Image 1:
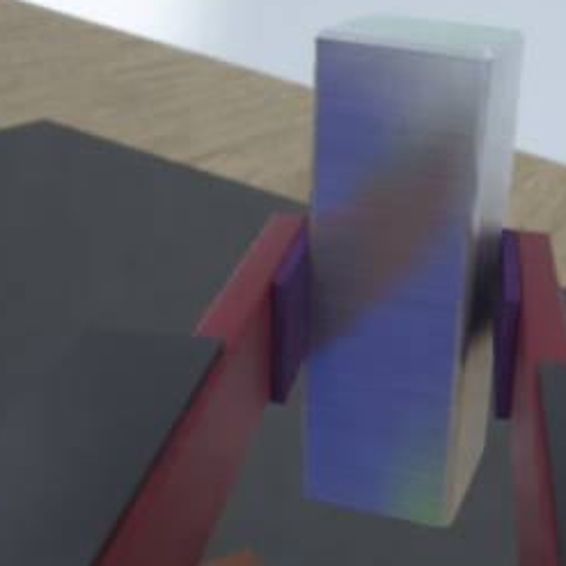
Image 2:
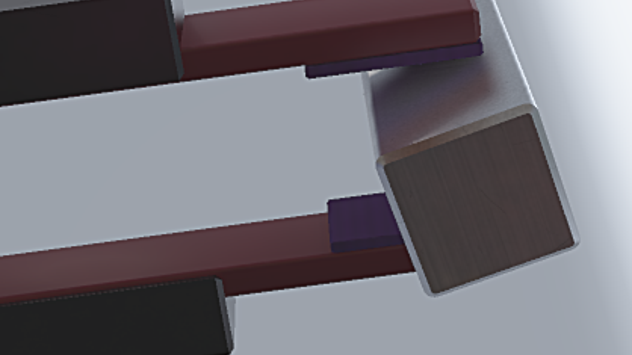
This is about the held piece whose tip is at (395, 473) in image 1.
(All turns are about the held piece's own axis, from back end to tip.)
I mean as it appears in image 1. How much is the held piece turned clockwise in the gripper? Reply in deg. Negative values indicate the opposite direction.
13.0
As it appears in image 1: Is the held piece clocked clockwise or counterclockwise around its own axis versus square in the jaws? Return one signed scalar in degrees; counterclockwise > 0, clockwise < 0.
-13.0
